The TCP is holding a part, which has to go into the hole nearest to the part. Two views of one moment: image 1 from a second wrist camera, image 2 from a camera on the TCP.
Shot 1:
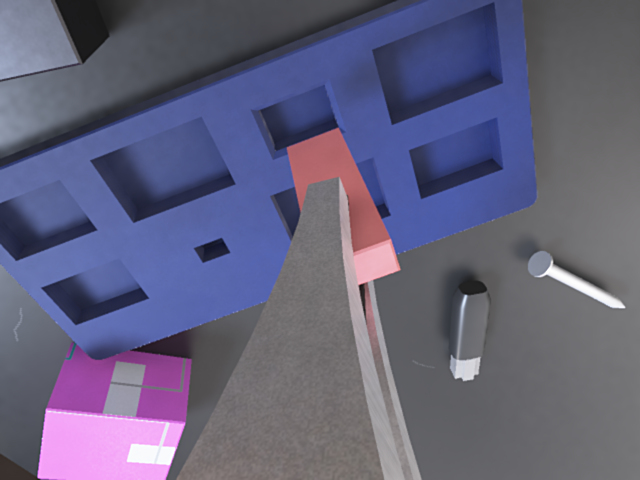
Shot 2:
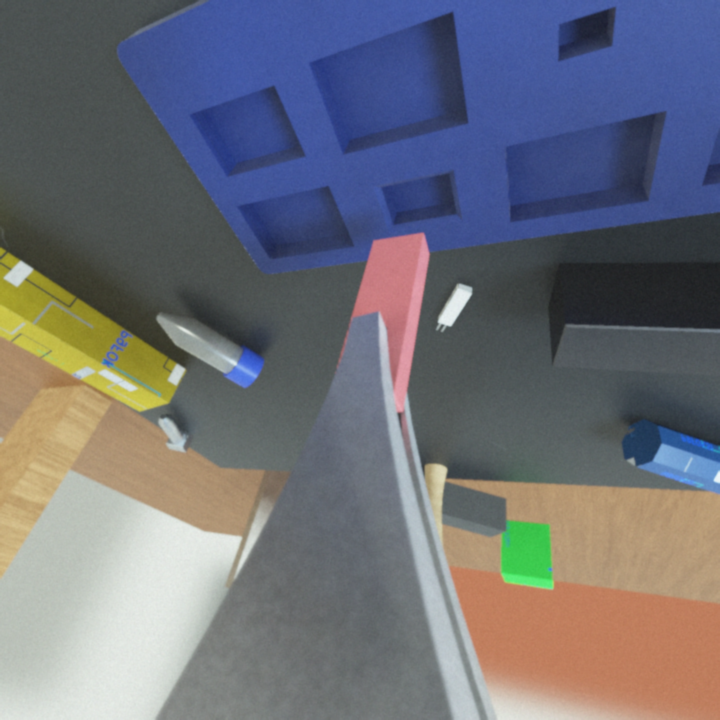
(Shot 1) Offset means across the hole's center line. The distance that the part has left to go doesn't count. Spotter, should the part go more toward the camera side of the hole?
Yes
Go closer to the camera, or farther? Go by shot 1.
Closer.
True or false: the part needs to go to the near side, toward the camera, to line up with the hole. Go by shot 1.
True
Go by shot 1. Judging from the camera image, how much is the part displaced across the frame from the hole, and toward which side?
2.2 mm toward the right
